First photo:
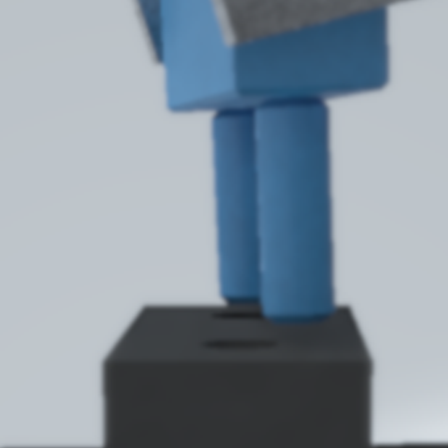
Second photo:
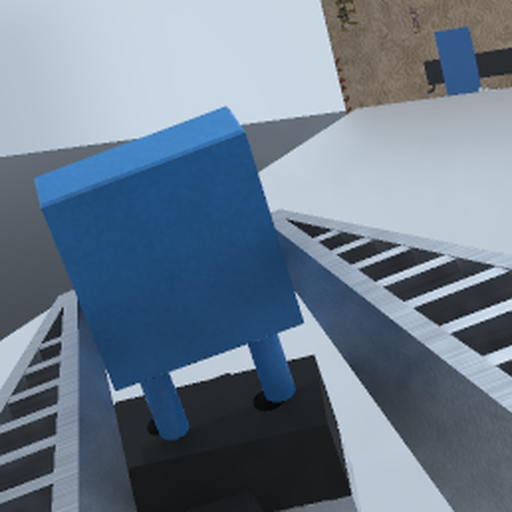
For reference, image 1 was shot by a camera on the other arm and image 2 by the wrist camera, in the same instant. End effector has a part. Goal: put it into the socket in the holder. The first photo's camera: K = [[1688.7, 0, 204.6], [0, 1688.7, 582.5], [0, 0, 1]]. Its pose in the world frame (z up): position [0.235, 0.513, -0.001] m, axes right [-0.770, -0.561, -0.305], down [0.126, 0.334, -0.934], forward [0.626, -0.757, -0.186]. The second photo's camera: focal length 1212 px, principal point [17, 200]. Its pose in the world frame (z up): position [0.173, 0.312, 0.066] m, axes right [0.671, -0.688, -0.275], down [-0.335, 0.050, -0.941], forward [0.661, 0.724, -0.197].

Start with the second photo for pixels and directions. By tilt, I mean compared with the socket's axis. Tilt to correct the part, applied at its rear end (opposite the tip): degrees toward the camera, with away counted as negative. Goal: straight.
2°
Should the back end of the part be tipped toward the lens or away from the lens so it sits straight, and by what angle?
Toward the lens, 2°
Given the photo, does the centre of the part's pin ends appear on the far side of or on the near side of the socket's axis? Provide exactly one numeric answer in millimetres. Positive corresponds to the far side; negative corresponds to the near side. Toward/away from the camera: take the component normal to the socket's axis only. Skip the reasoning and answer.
-2.4
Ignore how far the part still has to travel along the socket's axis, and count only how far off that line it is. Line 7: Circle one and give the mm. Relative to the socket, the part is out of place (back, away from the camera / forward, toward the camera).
Forward, toward the camera, 2.4 mm
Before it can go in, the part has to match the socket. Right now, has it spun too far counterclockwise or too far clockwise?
counterclockwise
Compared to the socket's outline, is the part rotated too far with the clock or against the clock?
against
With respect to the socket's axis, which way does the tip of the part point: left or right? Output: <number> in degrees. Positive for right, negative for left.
-1
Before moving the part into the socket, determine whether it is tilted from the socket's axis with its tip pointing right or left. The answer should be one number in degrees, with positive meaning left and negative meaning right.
+1
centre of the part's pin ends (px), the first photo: [273, 311]
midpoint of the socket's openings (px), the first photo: [242, 328]
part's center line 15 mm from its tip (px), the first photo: [264, 75]
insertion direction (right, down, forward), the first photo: [0.01, 0.97, 0.26]
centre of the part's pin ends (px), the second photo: [228, 413]
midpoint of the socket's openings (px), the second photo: [214, 412]
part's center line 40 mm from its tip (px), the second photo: [145, 182]
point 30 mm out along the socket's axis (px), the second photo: [150, 252]
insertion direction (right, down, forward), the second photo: [0.37, 0.81, 0.46]
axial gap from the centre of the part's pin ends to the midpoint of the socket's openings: 0.9 mm
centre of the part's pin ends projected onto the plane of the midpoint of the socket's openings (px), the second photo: [229, 418]
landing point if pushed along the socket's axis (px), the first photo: [273, 324]
